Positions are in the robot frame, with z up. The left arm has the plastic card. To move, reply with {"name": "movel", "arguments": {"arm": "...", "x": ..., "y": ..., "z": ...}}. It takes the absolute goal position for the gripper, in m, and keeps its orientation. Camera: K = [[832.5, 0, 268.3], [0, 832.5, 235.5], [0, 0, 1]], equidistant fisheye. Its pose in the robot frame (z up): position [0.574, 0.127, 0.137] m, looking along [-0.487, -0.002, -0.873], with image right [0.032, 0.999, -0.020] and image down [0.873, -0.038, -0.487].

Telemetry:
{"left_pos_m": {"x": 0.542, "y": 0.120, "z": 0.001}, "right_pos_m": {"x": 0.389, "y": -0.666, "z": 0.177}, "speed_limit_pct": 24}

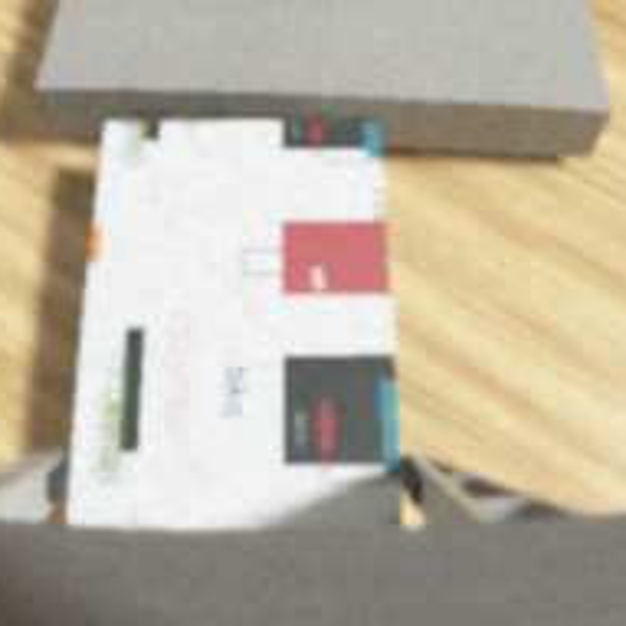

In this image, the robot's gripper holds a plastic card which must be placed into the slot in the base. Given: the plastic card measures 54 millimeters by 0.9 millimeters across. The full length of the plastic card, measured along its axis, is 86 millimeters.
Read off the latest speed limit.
24%
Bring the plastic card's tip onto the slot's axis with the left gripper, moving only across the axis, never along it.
{"name": "movel", "arguments": {"arm": "left", "x": 0.542, "y": 0.120, "z": -0.002}}
